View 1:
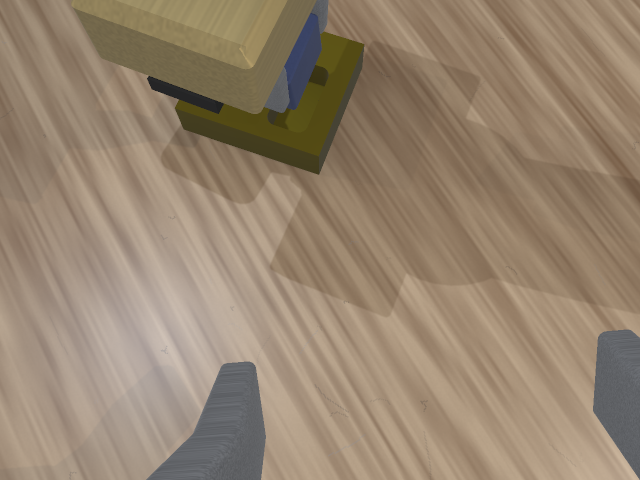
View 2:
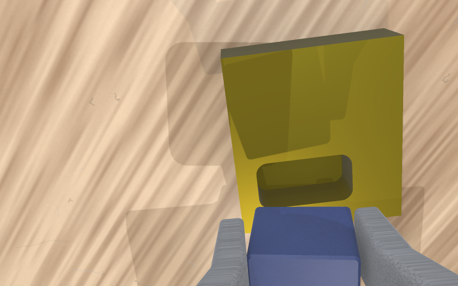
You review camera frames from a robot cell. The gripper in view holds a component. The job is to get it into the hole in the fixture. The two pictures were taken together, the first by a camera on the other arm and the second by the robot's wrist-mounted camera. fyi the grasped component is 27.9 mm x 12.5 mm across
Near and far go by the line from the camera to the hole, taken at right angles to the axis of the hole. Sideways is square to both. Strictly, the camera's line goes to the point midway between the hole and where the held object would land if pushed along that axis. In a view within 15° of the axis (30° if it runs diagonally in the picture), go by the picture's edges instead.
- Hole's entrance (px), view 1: (298, 95)
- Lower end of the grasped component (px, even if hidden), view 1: (294, 73)
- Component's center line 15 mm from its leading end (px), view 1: (290, 56)
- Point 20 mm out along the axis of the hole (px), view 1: (296, 68)
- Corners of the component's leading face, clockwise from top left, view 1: (294, 39), (320, 48), (294, 109), (268, 99)
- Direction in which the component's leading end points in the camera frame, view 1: [0.06, 0.17, 0.98]
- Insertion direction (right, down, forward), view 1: [0.00, 0.32, 0.95]
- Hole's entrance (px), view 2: (304, 182)
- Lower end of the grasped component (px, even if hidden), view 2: (302, 223)
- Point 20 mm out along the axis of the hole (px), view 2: (316, 210)
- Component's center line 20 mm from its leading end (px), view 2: (302, 265)
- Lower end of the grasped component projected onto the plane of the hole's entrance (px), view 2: (291, 187)
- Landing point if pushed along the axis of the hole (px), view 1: (297, 106)

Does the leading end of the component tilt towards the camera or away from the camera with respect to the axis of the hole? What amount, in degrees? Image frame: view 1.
Away, 9 degrees

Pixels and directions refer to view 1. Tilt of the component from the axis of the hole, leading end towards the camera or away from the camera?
Away

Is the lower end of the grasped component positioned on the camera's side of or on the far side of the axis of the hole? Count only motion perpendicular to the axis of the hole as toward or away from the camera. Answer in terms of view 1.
Camera's side

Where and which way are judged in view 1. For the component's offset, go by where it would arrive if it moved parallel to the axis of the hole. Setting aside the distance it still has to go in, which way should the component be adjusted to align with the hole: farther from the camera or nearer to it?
Farther

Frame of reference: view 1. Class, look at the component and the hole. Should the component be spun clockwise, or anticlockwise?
anticlockwise

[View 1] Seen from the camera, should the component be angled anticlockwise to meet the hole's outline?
Yes
